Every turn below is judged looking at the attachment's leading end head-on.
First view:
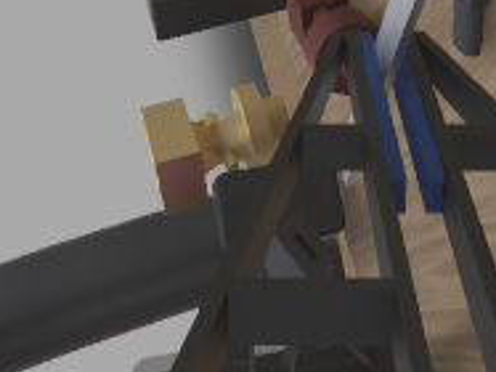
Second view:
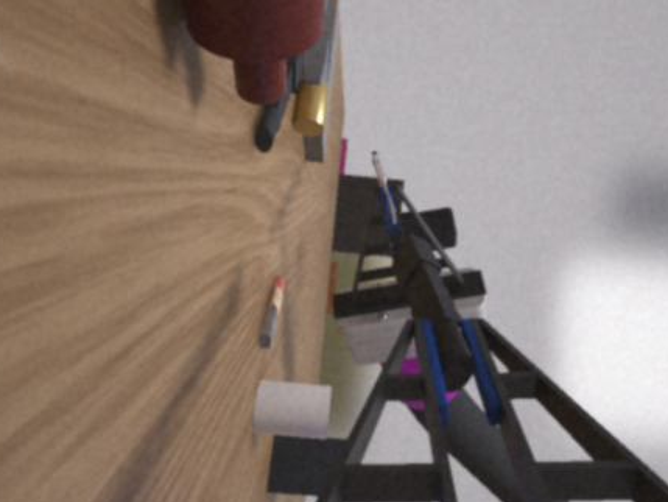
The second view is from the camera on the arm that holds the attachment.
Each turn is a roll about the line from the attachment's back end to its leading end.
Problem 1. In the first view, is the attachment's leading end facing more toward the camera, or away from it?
Toward
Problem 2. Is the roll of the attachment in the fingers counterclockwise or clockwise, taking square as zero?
Counterclockwise
